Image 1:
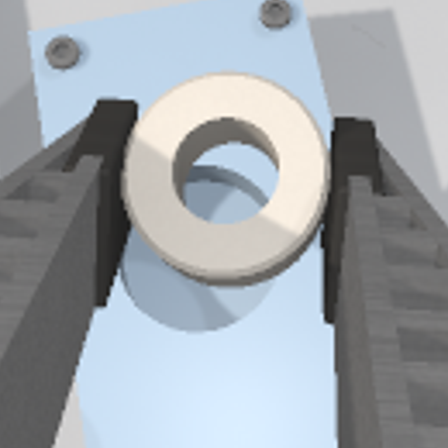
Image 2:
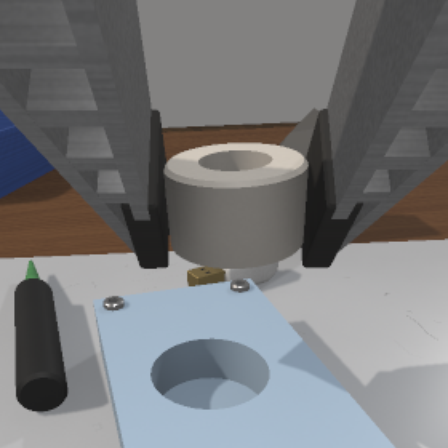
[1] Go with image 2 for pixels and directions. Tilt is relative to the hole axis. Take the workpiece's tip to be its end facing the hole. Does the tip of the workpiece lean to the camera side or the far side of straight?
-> It leans to the far side, by 3°.
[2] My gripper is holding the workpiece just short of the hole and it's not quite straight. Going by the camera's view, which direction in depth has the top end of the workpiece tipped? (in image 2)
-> Toward the camera
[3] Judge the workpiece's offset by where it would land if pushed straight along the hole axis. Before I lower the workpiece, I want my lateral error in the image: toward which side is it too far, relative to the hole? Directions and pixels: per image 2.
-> The right.
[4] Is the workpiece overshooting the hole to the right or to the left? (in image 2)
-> right
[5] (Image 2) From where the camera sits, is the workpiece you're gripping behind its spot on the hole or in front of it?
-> Behind
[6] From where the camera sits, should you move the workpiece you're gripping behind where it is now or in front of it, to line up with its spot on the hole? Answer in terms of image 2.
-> In front
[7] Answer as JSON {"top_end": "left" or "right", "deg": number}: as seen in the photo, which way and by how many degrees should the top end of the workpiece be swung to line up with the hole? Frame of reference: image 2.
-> {"top_end": "right", "deg": 3}
